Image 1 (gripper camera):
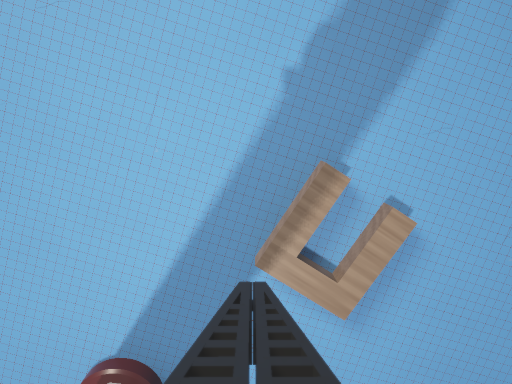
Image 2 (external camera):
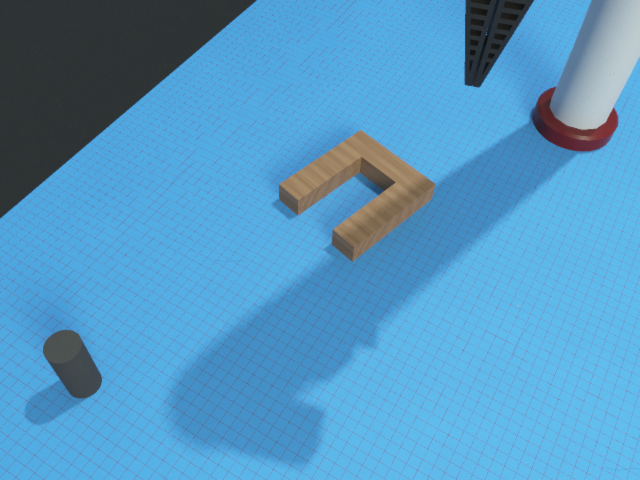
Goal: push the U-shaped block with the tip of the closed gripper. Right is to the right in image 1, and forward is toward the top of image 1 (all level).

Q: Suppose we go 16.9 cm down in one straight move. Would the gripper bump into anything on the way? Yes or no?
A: No
